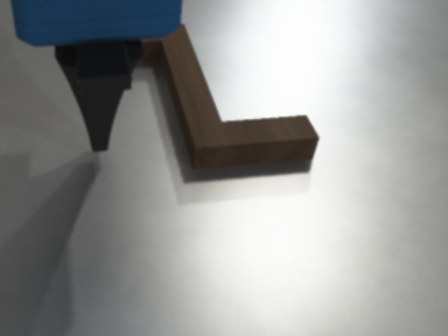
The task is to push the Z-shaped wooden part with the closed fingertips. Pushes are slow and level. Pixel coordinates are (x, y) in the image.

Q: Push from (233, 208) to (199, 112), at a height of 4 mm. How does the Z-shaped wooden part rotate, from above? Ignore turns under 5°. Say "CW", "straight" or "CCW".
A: straight
